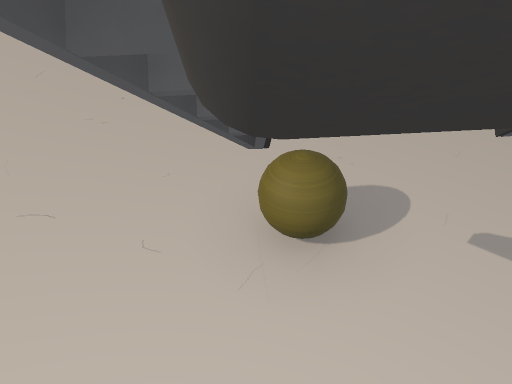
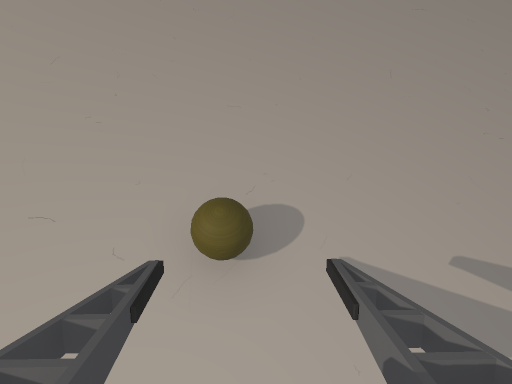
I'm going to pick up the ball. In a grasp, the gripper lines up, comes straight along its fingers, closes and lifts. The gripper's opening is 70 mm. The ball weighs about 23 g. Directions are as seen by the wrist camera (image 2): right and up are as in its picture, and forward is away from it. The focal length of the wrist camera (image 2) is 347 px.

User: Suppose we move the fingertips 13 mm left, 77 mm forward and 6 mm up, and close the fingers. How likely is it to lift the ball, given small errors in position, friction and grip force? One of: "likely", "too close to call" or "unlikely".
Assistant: too close to call
